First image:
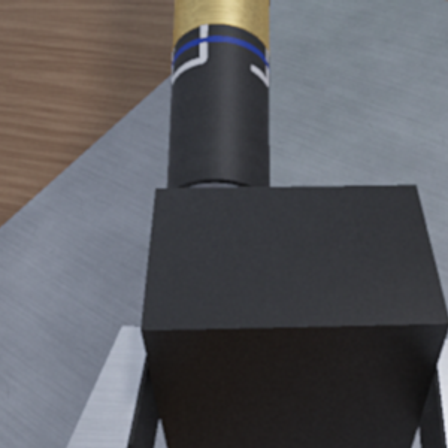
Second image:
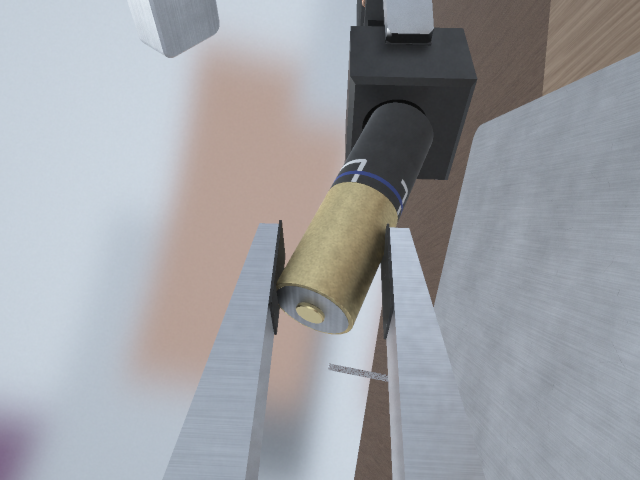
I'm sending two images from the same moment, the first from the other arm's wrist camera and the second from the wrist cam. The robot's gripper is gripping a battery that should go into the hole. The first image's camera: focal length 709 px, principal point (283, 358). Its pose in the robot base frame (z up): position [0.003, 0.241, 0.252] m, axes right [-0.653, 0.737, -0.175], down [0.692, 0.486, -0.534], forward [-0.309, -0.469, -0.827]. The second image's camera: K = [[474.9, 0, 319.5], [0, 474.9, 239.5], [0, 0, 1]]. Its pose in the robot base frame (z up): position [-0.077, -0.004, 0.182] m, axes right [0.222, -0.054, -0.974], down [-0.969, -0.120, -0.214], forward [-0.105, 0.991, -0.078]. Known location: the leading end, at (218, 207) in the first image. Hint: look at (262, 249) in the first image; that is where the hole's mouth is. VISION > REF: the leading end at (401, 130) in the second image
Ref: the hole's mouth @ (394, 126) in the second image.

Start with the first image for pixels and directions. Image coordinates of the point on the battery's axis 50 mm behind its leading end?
(222, 7)
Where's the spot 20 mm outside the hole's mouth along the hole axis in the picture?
(260, 182)
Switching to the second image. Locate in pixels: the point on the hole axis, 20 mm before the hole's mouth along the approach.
(397, 166)
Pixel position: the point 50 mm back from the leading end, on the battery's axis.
(342, 247)
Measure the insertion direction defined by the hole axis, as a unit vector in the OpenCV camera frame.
[0.04, -0.79, 0.62]
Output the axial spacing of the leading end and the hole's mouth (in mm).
12.8 mm
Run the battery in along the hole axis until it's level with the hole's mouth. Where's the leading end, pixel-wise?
(398, 105)
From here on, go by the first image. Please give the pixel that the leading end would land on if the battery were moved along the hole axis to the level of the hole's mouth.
(217, 251)
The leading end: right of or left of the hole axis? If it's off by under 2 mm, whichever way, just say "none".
Left
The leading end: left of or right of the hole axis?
Left
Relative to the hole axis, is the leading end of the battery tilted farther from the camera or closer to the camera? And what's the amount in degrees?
Farther, 20.9 degrees
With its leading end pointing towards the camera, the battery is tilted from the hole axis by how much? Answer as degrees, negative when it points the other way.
-20.9
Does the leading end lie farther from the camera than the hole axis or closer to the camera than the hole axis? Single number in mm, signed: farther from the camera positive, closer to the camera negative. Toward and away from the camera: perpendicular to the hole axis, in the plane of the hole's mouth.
0.6
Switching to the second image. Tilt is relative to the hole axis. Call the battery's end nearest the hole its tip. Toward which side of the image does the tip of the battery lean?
Right
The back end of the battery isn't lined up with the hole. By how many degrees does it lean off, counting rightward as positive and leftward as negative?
-20.7°
